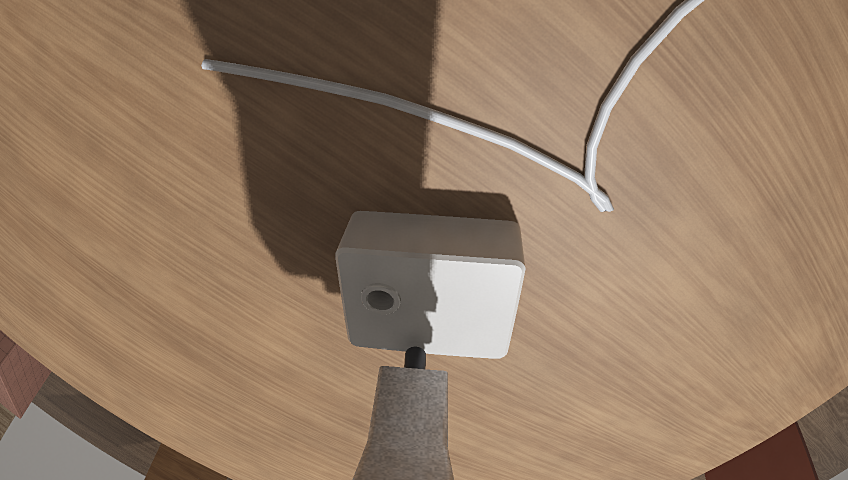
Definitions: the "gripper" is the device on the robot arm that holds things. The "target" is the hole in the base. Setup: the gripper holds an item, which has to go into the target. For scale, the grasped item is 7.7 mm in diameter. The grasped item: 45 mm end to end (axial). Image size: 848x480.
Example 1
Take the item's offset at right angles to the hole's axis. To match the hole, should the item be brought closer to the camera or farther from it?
Closer
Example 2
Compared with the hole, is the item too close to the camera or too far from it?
Too far
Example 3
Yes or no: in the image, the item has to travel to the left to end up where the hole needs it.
Yes
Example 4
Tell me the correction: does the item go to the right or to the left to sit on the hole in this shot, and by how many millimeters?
To the left, 15.7 millimeters
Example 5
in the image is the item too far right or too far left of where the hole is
too far right
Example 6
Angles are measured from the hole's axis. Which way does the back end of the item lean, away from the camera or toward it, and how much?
Toward the camera, 12 degrees.
